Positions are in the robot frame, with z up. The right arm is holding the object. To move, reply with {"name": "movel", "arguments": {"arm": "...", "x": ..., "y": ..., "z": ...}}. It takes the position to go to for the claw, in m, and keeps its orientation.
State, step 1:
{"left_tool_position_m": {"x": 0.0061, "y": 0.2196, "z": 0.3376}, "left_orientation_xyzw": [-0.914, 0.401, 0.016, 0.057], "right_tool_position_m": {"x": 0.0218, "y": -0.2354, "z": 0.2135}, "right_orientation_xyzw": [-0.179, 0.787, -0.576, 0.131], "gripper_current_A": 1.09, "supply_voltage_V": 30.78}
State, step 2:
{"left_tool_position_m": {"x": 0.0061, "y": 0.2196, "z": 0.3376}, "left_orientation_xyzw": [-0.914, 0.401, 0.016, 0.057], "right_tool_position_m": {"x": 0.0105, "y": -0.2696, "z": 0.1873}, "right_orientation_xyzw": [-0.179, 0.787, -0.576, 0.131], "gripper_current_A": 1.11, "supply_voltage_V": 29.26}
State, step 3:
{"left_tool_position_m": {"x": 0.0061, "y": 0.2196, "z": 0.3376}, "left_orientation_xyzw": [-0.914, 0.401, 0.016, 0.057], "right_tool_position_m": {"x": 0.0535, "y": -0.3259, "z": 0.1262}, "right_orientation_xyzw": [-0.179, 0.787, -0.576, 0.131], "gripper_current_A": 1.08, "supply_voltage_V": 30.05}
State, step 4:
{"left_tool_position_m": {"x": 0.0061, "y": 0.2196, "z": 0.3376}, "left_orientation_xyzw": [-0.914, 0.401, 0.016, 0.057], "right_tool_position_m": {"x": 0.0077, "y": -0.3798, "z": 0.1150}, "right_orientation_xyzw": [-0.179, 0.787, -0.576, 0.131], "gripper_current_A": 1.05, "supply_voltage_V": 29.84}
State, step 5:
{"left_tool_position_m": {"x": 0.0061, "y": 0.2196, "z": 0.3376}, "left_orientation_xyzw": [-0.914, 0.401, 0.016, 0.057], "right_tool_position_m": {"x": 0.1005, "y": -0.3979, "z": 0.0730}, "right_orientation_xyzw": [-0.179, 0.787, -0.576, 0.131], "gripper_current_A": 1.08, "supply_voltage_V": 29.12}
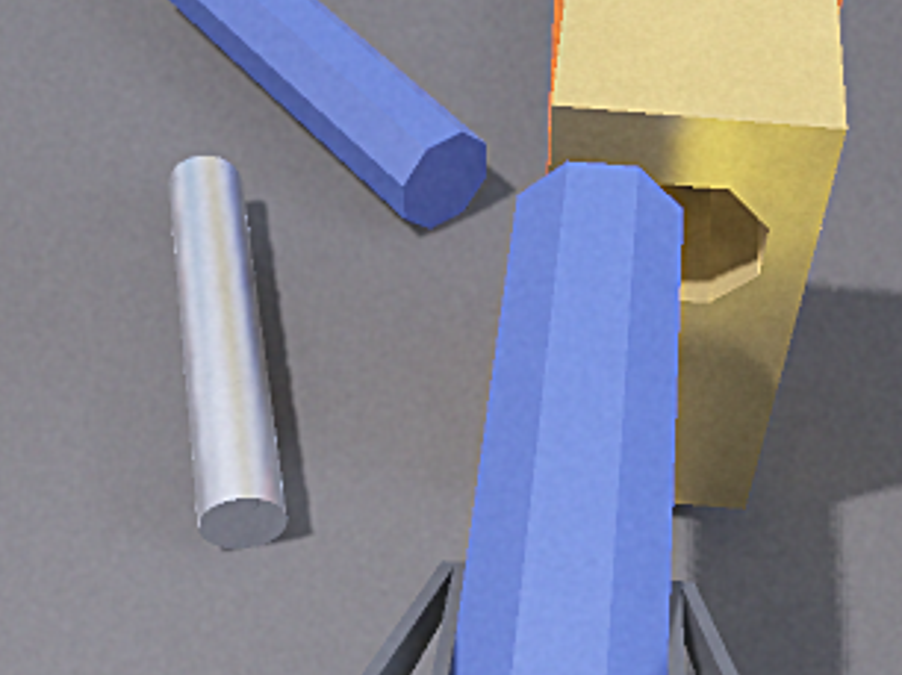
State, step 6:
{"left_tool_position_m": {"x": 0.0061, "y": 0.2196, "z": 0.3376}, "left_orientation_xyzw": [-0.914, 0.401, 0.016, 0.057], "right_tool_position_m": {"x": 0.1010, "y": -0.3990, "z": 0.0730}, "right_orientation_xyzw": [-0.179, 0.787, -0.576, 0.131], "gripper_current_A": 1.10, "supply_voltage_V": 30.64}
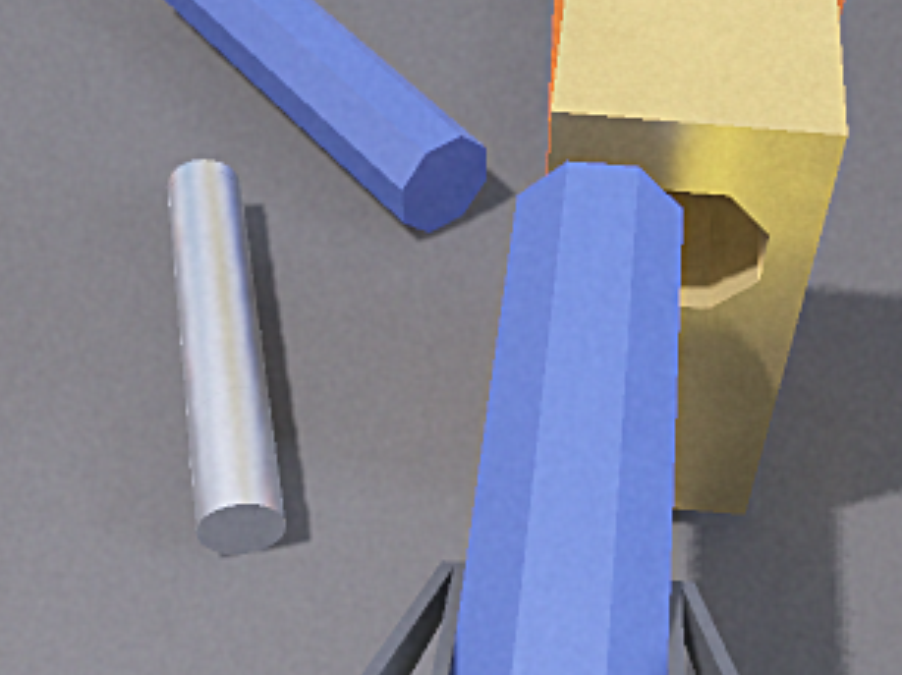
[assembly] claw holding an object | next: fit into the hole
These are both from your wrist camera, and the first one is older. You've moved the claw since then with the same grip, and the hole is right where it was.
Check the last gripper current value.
1.10 A
